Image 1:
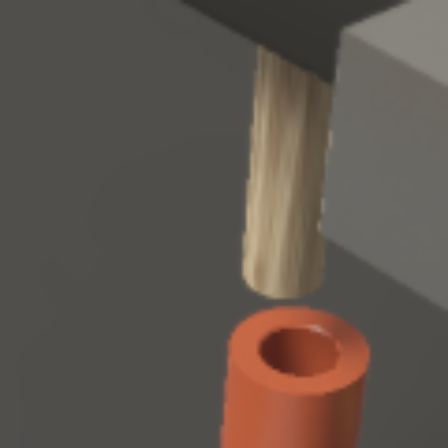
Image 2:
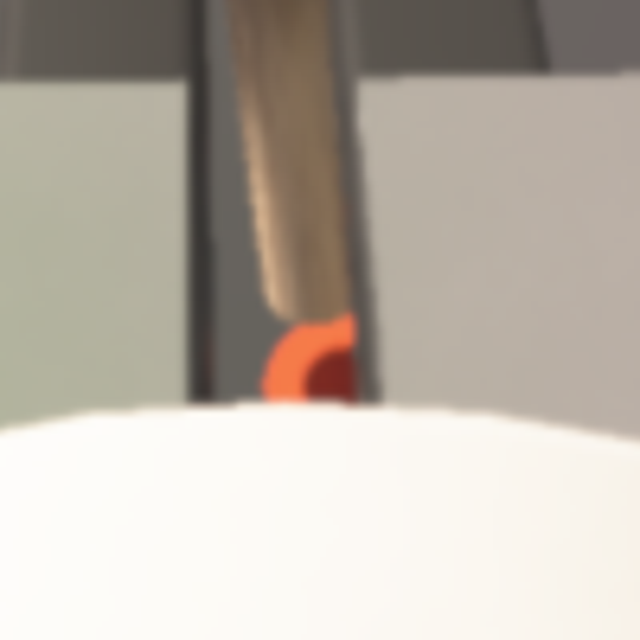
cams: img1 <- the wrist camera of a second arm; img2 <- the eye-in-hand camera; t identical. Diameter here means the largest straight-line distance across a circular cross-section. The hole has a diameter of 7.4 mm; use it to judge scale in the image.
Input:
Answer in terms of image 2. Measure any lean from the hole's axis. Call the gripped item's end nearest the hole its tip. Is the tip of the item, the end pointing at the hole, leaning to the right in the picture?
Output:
Yes
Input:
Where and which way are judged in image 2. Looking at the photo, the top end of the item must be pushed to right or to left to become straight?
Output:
right
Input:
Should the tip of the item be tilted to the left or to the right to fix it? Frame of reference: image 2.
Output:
The tip should be tilted to the left.
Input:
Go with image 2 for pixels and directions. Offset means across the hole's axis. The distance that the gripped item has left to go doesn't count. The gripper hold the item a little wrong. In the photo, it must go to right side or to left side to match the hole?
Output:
Right side
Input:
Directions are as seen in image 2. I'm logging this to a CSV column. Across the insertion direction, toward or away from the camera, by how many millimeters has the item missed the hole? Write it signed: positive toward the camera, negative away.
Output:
-0.9
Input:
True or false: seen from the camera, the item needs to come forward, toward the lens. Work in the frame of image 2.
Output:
True
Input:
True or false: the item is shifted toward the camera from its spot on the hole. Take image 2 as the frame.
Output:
False
